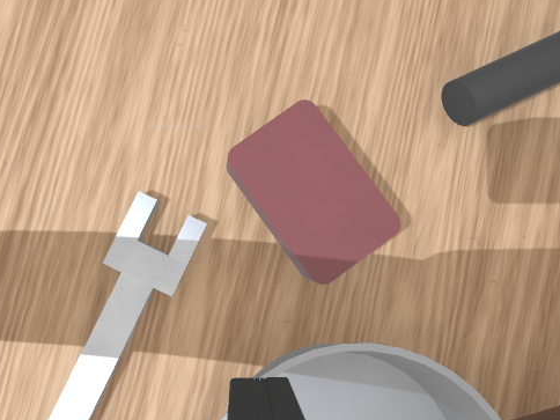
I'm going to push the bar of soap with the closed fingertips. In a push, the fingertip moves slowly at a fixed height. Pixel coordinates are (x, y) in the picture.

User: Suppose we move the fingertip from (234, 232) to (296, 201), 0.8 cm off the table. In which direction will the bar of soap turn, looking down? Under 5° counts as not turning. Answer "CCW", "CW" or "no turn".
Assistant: no turn
